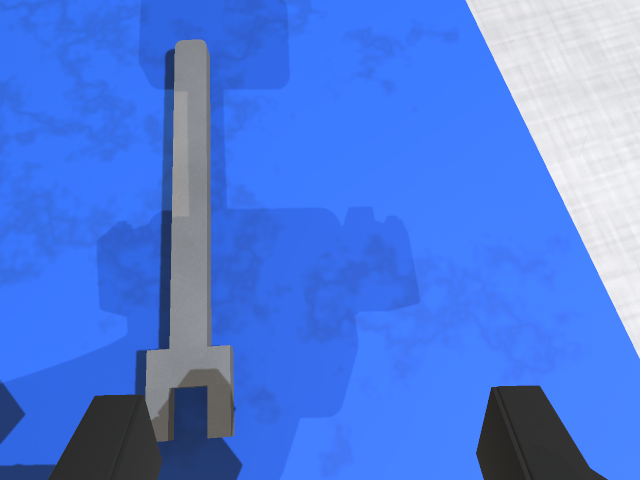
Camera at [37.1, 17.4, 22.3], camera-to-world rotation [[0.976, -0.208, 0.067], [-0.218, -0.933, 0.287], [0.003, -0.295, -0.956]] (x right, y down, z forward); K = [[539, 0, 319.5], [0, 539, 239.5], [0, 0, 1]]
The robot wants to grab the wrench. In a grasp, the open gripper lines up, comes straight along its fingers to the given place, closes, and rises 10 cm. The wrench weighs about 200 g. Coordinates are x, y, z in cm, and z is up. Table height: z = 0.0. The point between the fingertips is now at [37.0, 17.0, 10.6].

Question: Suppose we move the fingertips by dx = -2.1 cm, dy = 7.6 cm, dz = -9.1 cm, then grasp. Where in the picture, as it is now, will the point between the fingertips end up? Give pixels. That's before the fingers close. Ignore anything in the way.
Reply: [226, 235]

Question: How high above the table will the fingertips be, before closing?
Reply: 1.5 cm

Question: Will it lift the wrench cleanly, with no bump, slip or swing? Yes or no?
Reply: Yes

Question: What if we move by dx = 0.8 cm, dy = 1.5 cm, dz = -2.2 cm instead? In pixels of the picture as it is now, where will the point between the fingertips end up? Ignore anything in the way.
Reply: [337, 355]

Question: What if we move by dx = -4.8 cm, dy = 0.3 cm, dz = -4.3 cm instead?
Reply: [147, 449]
